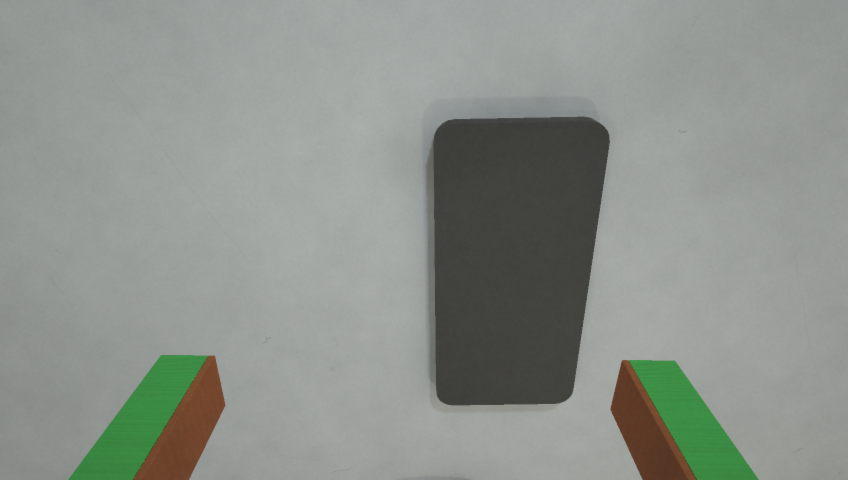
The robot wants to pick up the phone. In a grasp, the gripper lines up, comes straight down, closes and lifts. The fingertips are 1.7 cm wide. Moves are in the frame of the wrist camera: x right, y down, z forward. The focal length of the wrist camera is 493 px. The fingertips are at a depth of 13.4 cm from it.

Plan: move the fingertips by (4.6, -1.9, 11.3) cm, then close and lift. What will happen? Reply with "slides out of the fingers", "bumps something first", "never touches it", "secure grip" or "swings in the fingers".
secure grip

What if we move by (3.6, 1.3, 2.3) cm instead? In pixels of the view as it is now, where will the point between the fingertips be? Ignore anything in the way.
(532, 402)

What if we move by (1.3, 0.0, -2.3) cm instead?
(476, 412)
